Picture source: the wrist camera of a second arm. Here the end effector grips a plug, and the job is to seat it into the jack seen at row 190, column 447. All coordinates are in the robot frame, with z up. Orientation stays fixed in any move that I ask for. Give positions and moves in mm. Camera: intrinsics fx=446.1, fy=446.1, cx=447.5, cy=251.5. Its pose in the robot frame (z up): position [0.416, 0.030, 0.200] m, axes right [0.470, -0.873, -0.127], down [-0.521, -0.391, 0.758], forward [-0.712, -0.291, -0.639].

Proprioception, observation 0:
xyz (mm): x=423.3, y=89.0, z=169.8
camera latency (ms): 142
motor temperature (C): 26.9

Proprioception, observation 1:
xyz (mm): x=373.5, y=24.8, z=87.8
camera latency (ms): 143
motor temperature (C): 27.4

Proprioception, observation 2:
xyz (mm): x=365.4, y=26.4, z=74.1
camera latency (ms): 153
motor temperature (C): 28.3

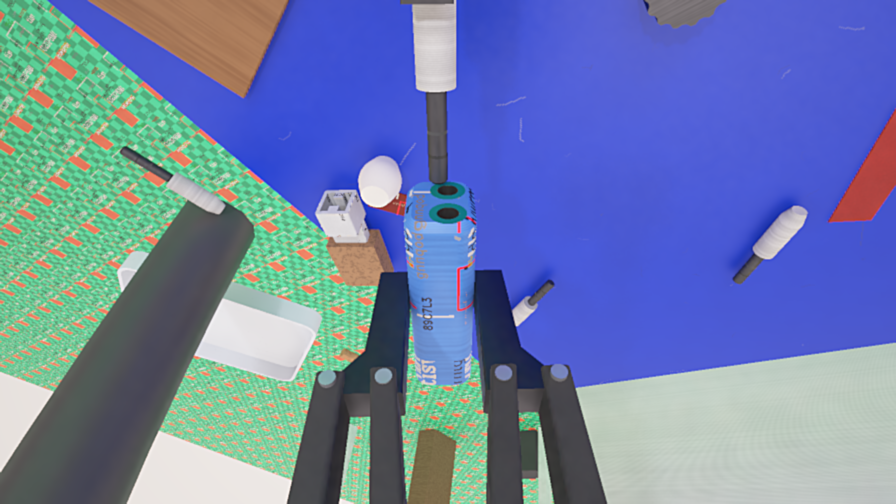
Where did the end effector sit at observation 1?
x=373.5, y=24.8, z=87.8

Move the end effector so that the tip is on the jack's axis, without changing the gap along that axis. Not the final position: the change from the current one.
x=2.4, y=-2.7, z=3.4

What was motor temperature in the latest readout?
28.3 C
